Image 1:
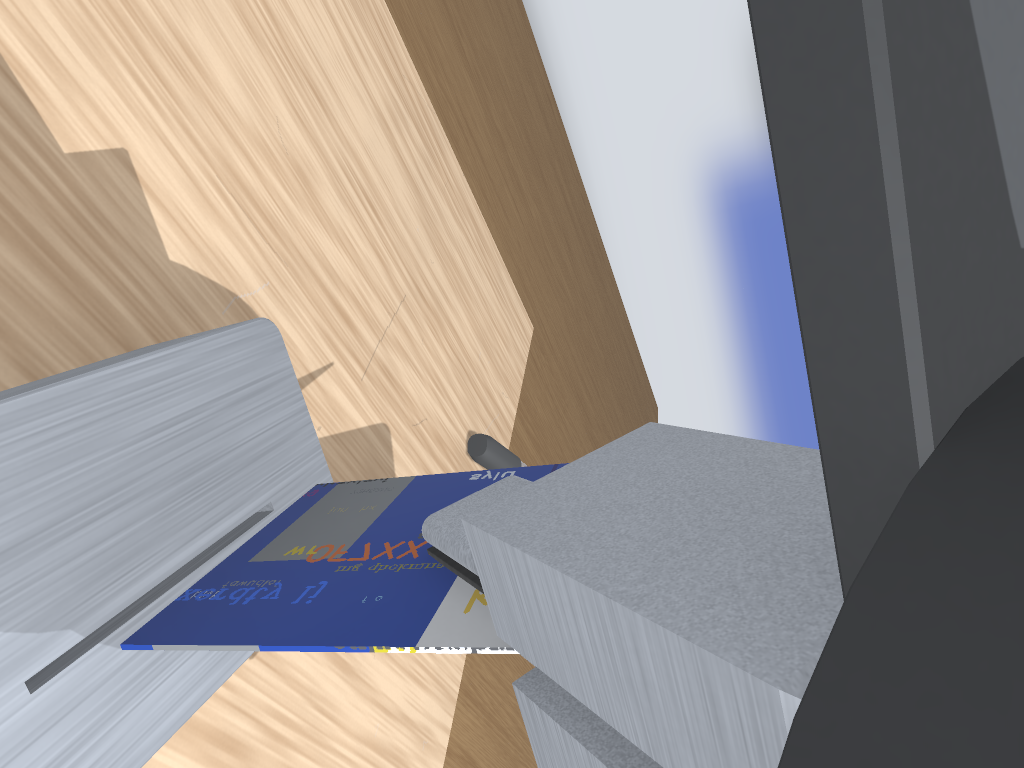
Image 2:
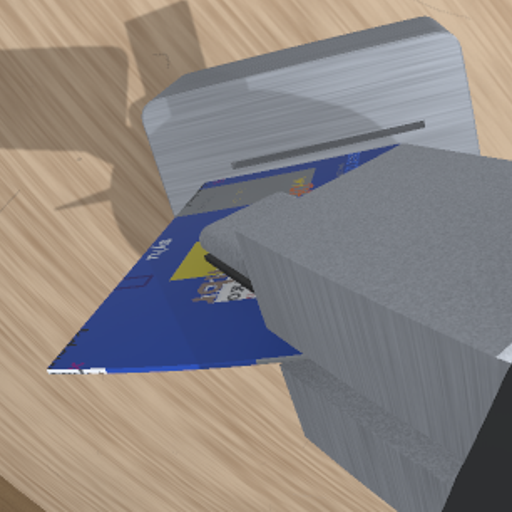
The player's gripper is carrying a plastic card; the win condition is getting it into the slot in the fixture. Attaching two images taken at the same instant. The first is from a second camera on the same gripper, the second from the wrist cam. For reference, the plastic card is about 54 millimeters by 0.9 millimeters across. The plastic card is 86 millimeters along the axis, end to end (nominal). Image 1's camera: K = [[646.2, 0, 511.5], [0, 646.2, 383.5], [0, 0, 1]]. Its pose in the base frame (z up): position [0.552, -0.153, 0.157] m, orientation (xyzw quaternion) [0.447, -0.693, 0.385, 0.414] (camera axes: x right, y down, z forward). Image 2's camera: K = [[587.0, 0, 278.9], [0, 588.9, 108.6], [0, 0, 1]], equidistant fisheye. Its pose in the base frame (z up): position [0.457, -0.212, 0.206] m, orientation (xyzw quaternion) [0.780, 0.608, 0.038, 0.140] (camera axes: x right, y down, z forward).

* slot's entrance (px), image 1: (176, 577)
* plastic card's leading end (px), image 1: (238, 549)
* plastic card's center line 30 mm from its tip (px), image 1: (380, 543)
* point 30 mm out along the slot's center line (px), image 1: (308, 567)
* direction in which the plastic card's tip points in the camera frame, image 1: [-0.94, 0.12, 0.31]
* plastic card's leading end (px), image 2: (300, 165)
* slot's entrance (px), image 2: (326, 145)
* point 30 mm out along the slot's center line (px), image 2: (321, 188)
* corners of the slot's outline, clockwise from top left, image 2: (231, 162), (423, 120), (424, 127), (233, 169)
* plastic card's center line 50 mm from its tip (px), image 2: (263, 249)
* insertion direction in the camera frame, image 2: [0.11, -0.26, 0.96]
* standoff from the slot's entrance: 9 mm
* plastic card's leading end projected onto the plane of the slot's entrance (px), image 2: (302, 153)
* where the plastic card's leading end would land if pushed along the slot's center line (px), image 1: (202, 553)

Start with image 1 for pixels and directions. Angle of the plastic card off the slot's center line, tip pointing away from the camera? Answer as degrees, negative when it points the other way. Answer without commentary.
-4

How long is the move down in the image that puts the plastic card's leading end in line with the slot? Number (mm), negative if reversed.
4

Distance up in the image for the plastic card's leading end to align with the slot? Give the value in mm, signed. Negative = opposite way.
-4

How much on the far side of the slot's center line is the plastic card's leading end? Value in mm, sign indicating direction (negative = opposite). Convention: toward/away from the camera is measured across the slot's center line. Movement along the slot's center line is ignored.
6

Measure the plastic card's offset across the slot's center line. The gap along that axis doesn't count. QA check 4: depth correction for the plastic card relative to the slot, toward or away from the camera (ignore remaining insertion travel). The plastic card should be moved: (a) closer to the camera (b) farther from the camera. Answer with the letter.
a

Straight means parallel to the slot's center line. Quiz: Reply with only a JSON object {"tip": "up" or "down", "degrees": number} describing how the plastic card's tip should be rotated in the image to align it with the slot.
{"tip": "down", "degrees": 2}
